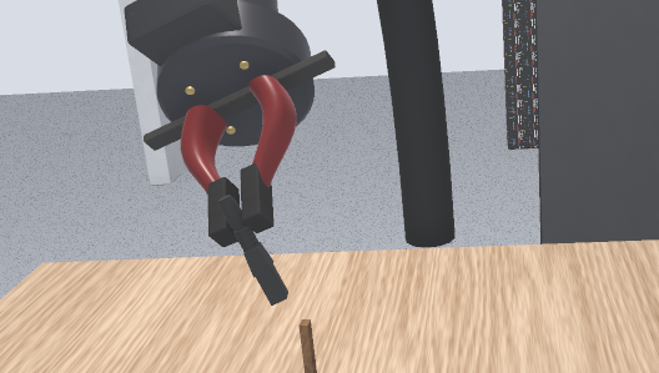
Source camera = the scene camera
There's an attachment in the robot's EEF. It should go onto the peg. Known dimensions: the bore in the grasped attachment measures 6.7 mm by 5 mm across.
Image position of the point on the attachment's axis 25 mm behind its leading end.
(256, 255)

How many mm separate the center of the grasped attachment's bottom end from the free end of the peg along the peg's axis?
13.1 mm

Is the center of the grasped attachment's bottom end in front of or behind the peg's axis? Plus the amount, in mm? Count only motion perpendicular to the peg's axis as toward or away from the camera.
behind, 3.3 mm

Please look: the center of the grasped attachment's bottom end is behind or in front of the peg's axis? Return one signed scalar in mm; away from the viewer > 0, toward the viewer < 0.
3.3

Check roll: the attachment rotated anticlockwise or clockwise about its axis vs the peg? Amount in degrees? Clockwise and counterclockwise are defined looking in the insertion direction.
Can't tell exactly from this view: somewhere between 2° anticlockwise and 29° anticlockwise. I'd look again from closer, or from another side.

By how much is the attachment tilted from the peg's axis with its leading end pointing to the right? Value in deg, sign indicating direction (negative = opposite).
20

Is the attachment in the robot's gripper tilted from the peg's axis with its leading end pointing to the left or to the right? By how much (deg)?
right, 20°

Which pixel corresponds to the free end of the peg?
(304, 322)

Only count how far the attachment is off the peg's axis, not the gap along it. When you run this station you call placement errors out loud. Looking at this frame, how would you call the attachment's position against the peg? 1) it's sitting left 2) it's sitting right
1

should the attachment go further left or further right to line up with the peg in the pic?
further right

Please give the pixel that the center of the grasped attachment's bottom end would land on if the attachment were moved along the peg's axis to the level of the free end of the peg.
(283, 322)

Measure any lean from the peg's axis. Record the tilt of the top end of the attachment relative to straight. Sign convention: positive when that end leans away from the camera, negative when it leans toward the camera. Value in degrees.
8°

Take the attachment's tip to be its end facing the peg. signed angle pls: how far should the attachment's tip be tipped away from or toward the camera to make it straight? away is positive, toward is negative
+8°

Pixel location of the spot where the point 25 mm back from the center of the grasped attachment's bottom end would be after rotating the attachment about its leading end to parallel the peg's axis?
(274, 252)

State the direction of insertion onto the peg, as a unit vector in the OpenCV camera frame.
[0.06, 0.94, 0.32]

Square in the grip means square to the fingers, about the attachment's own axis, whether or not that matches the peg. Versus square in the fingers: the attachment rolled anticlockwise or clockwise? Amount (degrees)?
Hard to tell from this view: somewhere between 9° anticlockwise and 36° anticlockwise. I'd look again from closer, or from another side.

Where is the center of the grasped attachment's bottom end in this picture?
(280, 299)
